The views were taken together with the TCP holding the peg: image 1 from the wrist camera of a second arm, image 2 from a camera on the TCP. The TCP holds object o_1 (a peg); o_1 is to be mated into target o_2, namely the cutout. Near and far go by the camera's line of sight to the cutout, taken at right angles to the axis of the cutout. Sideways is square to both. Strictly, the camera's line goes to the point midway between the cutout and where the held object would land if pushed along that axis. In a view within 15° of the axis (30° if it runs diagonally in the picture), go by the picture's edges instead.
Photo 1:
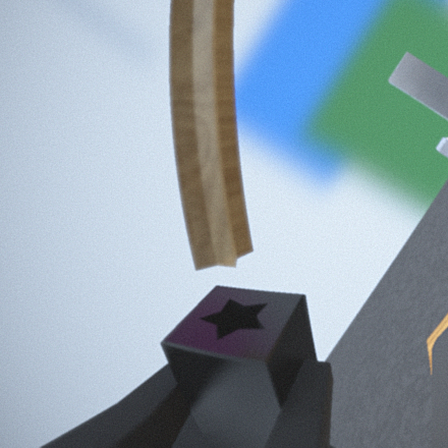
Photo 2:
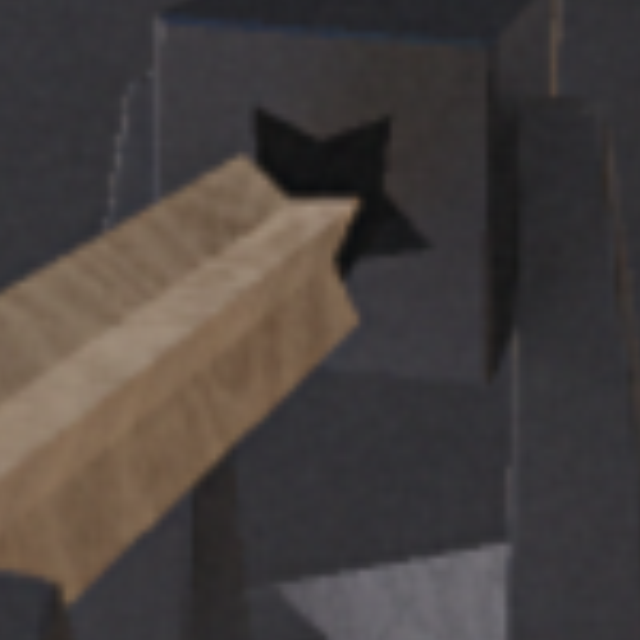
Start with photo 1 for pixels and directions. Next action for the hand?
Tilt the peg's back end 3 degrees toward the viewer, pivoting on its leading end. Turn it 17 degrees anticlockwise, as seen from its back end. Then guide it straight in.
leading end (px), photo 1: (221, 258)
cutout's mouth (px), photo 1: (235, 317)
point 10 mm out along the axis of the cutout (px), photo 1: (222, 264)
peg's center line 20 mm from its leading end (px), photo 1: (202, 130)
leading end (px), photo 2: (274, 254)
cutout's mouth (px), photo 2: (320, 204)
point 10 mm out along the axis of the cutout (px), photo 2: (279, 247)
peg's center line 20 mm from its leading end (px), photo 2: (152, 347)
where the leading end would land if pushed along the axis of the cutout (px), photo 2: (320, 205)
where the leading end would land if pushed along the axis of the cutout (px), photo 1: (235, 317)

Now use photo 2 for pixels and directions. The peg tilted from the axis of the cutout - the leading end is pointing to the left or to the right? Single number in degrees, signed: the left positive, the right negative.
-2

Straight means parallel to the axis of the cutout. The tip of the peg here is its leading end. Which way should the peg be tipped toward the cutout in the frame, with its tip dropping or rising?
rising

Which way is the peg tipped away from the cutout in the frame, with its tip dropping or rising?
dropping
